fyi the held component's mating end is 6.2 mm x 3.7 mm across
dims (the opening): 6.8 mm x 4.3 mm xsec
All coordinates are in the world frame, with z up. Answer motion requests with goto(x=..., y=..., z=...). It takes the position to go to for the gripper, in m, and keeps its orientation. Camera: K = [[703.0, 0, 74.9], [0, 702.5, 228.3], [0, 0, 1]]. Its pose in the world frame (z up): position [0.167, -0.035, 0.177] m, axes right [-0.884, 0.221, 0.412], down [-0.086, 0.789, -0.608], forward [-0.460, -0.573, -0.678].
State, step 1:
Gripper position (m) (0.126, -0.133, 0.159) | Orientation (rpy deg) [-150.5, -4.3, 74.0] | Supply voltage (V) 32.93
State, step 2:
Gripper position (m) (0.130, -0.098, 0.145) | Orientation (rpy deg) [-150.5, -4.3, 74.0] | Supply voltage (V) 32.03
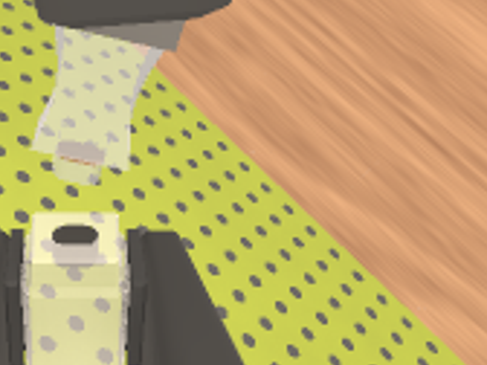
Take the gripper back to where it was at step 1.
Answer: goto(x=0.126, y=-0.133, z=0.159)
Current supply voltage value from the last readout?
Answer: 32.03 V
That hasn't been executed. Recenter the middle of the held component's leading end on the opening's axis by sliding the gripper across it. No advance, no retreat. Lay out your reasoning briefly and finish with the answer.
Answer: Now at (0.130, -0.098, 0.145)
Move by (-0.001, -0.003, 0.000)
x: 0.130 - 0.001 = 0.129
y: -0.098 - 0.003 = -0.101
z: 0.145 + 0.000 = 0.145
Answer: goto(x=0.129, y=-0.101, z=0.145)
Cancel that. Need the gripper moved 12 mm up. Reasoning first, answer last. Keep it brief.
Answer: Now at (0.130, -0.098, 0.145)
Move by (0.000, 0.000, 0.012)
x: 0.130 + 0.000 = 0.130
y: -0.098 + 0.000 = -0.098
z: 0.145 + 0.012 = 0.157
Answer: goto(x=0.130, y=-0.098, z=0.157)
